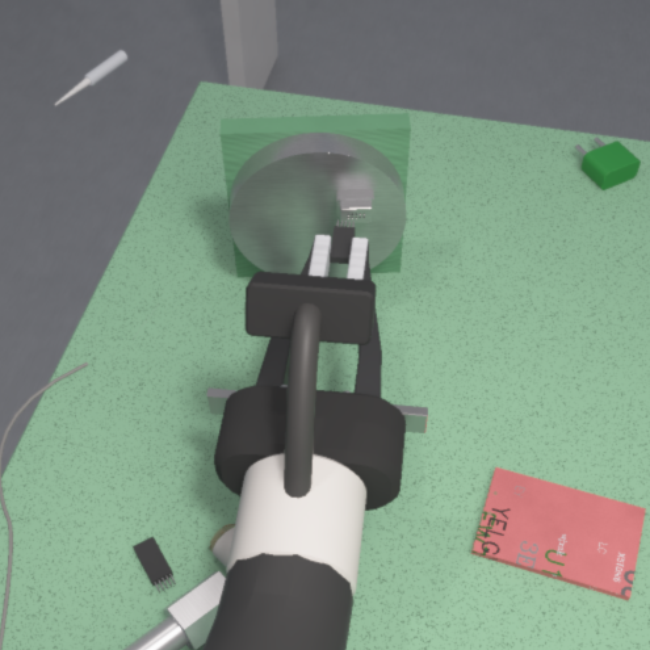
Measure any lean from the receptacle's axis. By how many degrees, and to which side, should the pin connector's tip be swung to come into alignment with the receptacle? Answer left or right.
9 degrees, left
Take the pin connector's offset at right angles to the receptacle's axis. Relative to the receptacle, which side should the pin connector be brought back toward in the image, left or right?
Right
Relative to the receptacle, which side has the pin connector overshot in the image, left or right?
Left
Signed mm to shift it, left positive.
-7 mm
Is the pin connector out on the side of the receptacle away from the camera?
Yes
